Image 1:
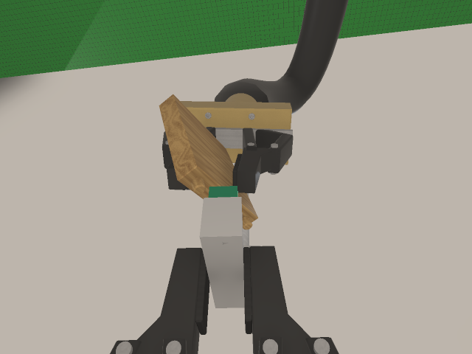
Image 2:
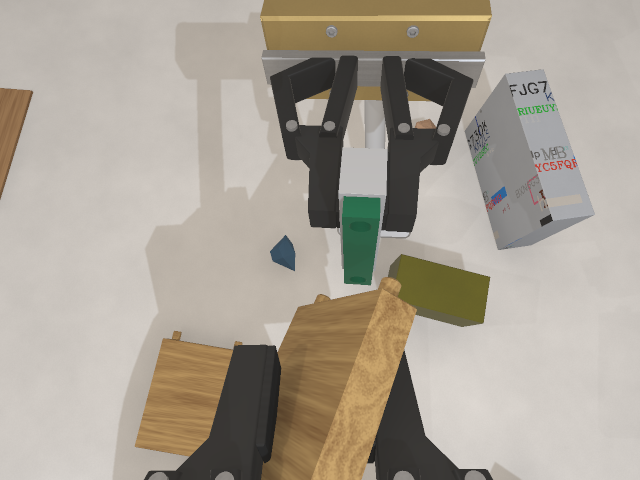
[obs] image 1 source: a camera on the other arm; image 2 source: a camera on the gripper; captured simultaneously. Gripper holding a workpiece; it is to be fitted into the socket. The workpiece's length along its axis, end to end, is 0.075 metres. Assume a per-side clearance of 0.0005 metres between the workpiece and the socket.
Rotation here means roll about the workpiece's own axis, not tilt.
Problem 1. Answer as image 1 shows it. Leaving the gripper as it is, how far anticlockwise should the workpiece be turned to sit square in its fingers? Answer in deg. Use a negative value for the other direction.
-30.6

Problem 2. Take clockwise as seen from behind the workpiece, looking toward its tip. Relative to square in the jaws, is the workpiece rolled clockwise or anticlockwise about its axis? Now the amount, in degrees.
Clockwise, 30.6°
